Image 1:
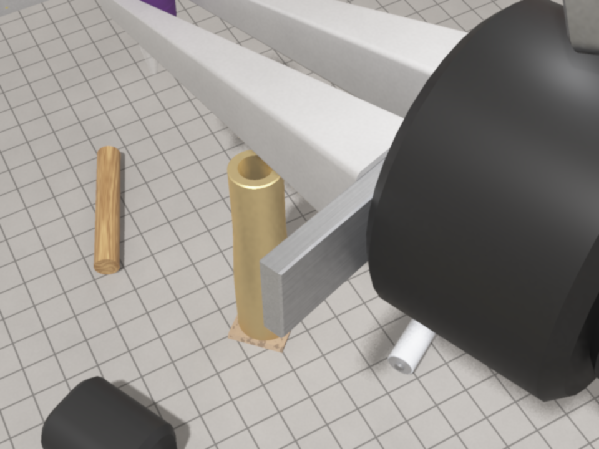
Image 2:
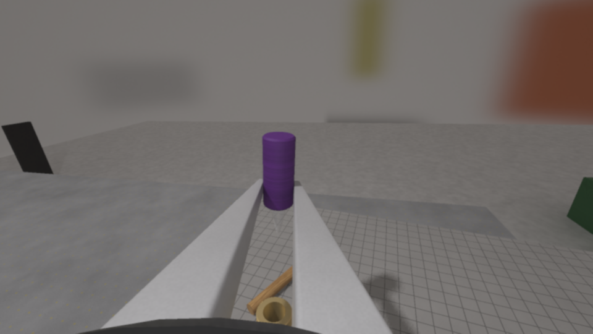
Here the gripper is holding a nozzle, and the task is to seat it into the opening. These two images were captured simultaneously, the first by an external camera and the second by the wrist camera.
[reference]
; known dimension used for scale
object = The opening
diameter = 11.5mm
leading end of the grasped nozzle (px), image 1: [154, 72]
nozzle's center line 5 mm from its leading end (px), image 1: [152, 60]

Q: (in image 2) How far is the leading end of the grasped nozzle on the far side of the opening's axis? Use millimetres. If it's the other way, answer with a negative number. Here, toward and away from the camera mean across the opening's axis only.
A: 44
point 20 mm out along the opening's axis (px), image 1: [252, 120]
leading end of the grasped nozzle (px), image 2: [278, 232]
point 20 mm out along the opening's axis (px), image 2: [274, 280]
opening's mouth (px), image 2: [274, 311]

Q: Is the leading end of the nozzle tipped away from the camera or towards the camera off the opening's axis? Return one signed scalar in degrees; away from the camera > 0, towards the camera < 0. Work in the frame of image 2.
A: 2

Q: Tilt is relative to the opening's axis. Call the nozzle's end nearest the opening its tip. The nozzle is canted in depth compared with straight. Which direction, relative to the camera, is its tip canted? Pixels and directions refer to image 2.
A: Away from the camera
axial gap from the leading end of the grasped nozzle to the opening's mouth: 17 mm
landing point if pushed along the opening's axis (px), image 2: [277, 253]
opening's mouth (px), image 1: [255, 167]
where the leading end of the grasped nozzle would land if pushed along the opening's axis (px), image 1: [160, 111]
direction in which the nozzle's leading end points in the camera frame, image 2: [-0.03, 0.93, 0.37]
